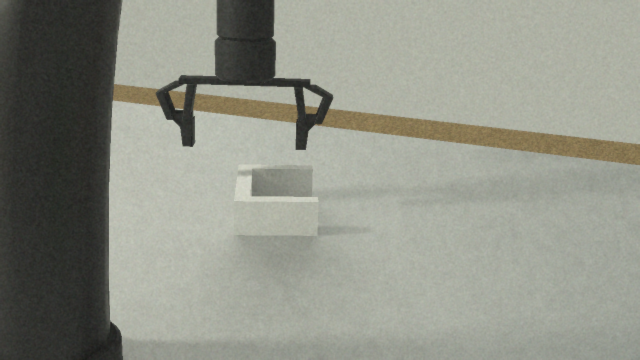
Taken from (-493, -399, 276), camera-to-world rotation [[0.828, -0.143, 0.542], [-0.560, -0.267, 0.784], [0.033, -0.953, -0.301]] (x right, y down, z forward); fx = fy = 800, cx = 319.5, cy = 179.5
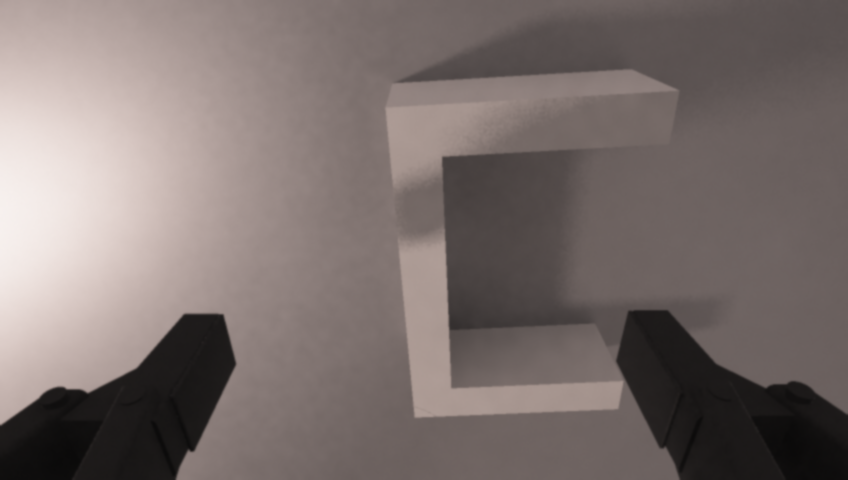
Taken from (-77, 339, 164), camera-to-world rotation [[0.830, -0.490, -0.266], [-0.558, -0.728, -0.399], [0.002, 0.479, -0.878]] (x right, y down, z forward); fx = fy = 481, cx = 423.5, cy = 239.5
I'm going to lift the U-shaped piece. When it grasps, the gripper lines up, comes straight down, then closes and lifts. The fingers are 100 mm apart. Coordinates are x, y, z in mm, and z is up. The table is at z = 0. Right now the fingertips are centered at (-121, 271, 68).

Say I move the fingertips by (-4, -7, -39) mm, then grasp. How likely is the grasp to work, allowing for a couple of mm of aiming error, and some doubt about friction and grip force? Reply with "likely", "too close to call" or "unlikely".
likely

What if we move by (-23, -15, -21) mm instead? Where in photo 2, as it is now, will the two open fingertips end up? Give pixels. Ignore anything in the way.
(235, 357) and (548, 354)

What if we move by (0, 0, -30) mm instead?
(263, 273) and (585, 271)

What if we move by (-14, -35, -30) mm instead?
(302, 364) and (590, 362)

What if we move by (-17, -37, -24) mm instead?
(297, 385) and (592, 383)

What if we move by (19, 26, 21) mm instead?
(164, 277) and (704, 273)

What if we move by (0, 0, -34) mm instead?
(268, 268) and (582, 265)

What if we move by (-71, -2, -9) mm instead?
(81, 422) and (400, 420)

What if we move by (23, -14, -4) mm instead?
(337, 325) and (717, 322)
